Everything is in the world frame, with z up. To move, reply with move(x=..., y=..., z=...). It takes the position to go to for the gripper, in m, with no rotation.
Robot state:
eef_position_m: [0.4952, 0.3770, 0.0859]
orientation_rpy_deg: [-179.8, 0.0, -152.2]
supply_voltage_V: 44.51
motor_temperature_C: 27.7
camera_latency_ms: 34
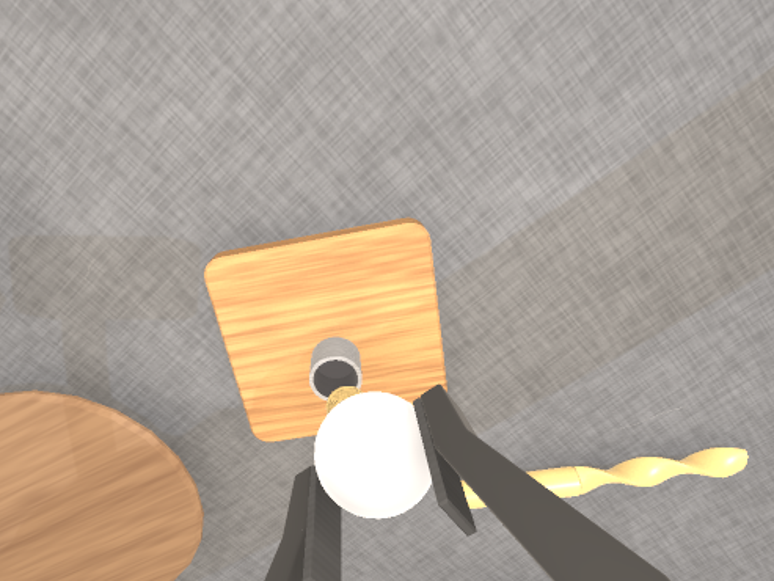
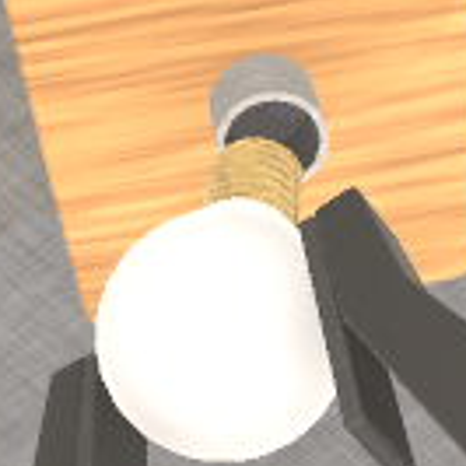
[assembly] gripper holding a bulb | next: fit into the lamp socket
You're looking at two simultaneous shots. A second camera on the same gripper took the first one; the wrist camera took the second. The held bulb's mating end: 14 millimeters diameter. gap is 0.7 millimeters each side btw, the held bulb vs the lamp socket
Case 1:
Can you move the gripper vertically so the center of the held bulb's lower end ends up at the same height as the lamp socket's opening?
move(x=0.4952, y=0.3770, z=0.0732)
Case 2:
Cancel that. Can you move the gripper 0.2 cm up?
move(x=0.4952, y=0.3770, z=0.0879)
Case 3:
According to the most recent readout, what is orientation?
[-179.8, 0.0, -152.2]
